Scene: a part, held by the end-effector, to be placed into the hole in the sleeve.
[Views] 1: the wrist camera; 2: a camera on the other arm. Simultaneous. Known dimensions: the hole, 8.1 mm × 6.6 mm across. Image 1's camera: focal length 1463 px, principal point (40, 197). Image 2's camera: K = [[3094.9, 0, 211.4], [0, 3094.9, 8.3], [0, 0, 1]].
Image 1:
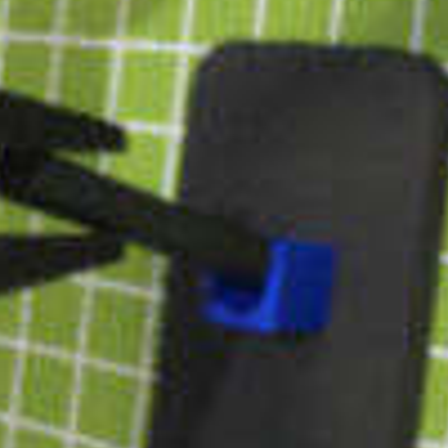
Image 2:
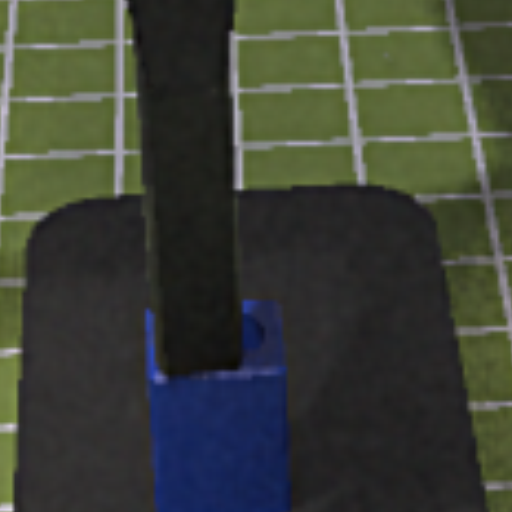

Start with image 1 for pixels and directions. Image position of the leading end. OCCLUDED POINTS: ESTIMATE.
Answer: (249, 255)

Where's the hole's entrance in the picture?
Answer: (239, 282)

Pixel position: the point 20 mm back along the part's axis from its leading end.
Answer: (160, 222)

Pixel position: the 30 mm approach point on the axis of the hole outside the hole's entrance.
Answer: (91, 283)

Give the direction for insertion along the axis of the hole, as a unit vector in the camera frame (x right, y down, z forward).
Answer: [0.64, 0.04, 0.76]

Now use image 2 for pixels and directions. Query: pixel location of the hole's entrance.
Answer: (214, 335)

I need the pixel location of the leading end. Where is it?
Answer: (199, 354)

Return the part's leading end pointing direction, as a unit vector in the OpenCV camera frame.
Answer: [0.04, 0.80, 0.60]

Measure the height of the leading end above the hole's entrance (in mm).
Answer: 0.6

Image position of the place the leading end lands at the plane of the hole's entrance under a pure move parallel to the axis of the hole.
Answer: (199, 361)

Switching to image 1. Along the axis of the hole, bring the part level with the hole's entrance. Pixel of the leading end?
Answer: (252, 256)

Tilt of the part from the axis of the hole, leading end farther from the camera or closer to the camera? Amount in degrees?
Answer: 2° farther

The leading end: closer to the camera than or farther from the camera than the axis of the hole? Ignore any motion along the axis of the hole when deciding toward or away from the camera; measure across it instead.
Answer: closer

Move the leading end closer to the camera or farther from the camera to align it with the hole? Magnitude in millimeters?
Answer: 1.8 mm farther

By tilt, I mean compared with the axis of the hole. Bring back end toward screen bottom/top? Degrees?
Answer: Toward screen bottom, 10°

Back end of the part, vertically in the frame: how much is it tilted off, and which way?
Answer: 10°, up

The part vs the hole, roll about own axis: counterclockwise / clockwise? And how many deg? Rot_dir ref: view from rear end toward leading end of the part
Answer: 6° counterclockwise
